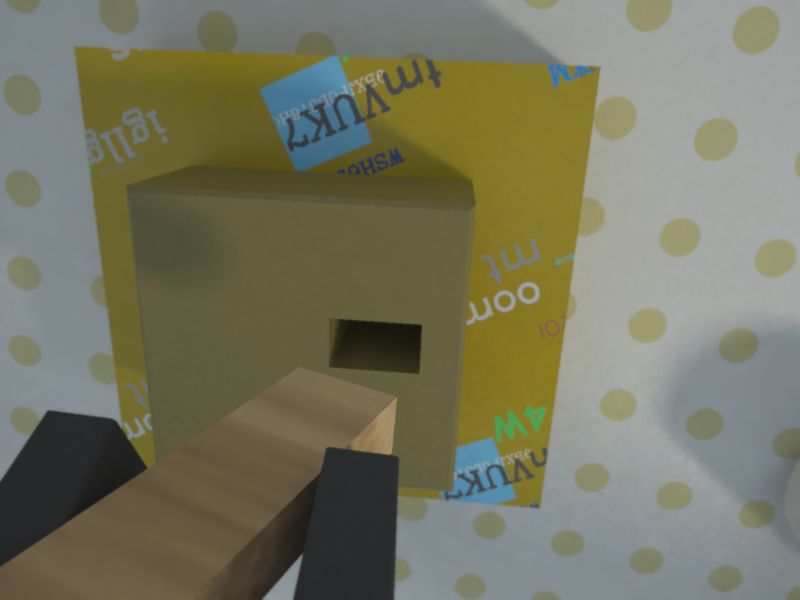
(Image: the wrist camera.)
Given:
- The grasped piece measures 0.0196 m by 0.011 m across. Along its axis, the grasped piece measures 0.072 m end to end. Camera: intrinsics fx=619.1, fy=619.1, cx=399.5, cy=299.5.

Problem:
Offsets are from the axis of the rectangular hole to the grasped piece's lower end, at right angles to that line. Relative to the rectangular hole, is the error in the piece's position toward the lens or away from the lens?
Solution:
Away from the lens
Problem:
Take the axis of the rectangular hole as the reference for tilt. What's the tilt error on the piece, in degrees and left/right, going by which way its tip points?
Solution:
19° right
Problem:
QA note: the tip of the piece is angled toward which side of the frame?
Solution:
Right
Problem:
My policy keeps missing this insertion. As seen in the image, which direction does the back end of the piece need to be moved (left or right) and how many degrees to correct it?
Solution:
Right, 19 degrees
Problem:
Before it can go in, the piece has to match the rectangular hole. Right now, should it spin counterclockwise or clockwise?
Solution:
counterclockwise
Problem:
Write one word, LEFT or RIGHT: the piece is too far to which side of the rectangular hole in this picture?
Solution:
LEFT
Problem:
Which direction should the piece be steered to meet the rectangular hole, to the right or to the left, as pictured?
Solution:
It should be steered to the right.
